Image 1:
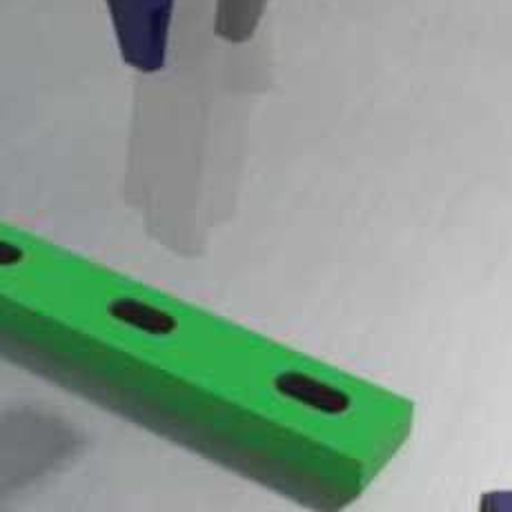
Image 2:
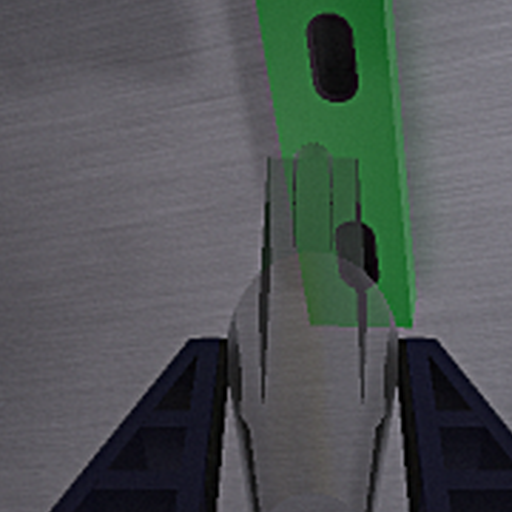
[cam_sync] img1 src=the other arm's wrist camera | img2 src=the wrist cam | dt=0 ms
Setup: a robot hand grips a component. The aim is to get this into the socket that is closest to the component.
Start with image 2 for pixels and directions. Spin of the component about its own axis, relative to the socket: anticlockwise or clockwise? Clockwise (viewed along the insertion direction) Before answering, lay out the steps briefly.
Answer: Across its tip, its midline runs from (294, 181) to (330, 181)
Matched to the socket, that would run from (295, 183) to (330, 180)
So it's rolled about 7° clockwise
Answer: clockwise
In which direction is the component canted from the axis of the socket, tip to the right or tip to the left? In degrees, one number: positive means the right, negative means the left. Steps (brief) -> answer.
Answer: Tip at (312, 181)
50 mm back along its center line: (312, 447)
If it were straight, that would be at (236, 443)
The difference has a component of 73.9 px to the right
At about 9.25 px/mm, that's 73.9 / 9.25 = 8.0 mm
Its rear end leans asin(8.0 / 50) = 9° that way, so its tip points to the left
Answer: -9
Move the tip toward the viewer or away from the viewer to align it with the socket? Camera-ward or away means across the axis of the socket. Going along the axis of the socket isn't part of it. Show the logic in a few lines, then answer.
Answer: Image 2: tip at (312, 181), socket at (332, 58)
Image 1: tip at (174, 242), socket at (141, 315)
Let g be the gap along the axis, d the offset away from image 2's camera, and s the offset to the right in image 2
s ≈ 2.6 mm
In image 2 it looks 17.8 mm out along the axis: 0.49 g + 0.87 d - 0.01 s = 17.8
In image 1 it looks 13.8 mm out along the axis: 0.77 g - 0.54 d + 0.34 s = 13.8
Solving: g = 22.3 mm, d = 7.9 mm
Answer: toward
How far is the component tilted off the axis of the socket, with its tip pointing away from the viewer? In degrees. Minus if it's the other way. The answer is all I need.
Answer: 3
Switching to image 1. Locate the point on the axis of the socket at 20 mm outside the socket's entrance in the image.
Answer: (140, 235)
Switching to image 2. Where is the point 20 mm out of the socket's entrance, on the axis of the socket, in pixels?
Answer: (311, 124)
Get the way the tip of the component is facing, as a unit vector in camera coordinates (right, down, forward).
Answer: [0.00, -0.61, 0.79]
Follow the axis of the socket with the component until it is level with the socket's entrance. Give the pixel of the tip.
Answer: (335, 104)
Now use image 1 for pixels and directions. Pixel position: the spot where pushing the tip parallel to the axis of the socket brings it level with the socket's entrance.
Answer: (174, 332)
